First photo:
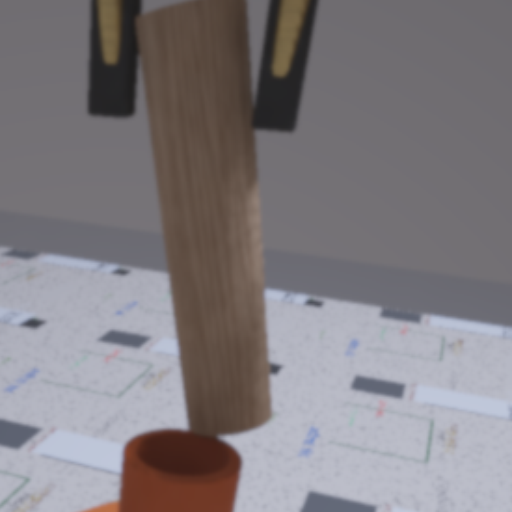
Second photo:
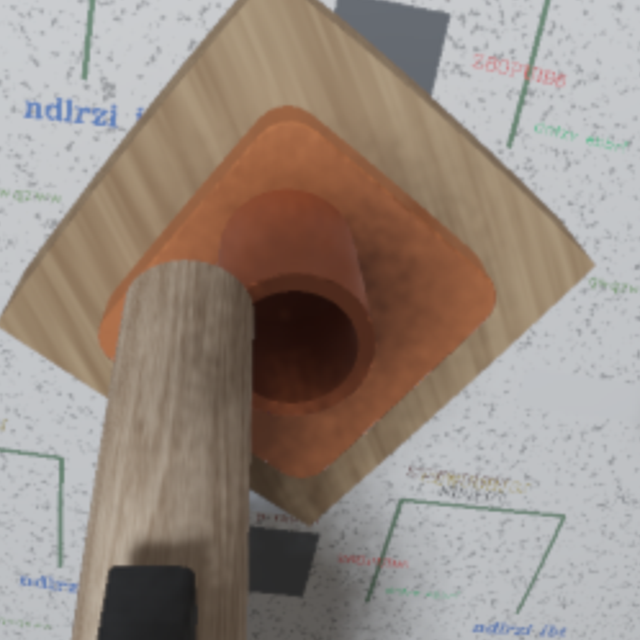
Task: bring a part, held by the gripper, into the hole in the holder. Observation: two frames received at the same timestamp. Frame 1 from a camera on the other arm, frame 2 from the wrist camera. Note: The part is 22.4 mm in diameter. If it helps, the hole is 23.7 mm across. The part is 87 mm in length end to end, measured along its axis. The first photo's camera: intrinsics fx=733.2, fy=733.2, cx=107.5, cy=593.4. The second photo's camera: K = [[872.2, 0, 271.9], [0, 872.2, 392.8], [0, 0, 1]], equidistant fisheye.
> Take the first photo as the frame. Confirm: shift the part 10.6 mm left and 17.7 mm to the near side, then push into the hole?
Not yet. Tilt the part's back end 14° right, pivoting on its tip. Then make that move, and guide it straight in.
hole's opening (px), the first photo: x=182, y=453
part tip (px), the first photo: x=229, y=419
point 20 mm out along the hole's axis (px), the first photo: x=192, y=375
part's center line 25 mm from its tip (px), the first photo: x=220, y=323
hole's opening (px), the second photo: x=293, y=349
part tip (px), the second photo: x=188, y=310
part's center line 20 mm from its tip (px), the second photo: x=180, y=396
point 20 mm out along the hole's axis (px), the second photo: x=297, y=411
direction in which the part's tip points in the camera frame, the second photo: [0.00, -0.74, 0.68]
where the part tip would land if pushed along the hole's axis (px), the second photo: x=189, y=302
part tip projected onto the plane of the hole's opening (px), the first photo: x=227, y=429

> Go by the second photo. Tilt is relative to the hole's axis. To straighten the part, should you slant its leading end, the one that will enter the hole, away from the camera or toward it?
away

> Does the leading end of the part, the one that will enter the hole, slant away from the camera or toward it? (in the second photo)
toward
